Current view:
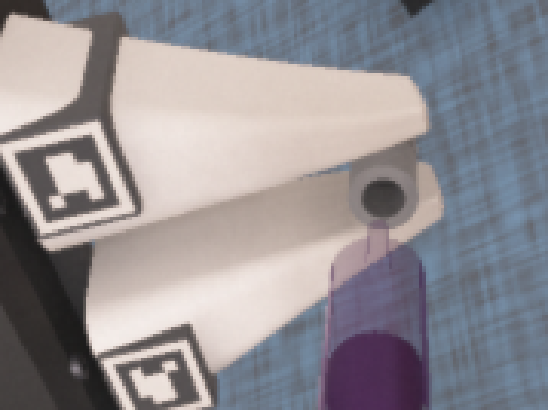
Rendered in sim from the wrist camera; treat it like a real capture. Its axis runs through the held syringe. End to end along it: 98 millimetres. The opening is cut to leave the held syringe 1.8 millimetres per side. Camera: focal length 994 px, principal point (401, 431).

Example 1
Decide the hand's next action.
It's lined up and straight, so push it straight in.
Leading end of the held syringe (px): (378, 228)
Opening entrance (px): (383, 198)
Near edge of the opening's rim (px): (383, 178)
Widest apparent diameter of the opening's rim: 44 px
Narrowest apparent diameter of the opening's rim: 40 px
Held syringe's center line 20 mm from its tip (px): (376, 298)
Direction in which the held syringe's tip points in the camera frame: [-0.01, -0.67, 0.74]
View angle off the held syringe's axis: 30°
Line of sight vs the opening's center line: 29°
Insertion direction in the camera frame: [-0.01, -0.67, 0.74]
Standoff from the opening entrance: 11 mm
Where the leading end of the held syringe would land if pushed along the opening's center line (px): (379, 193)
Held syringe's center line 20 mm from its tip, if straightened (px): (376, 298)
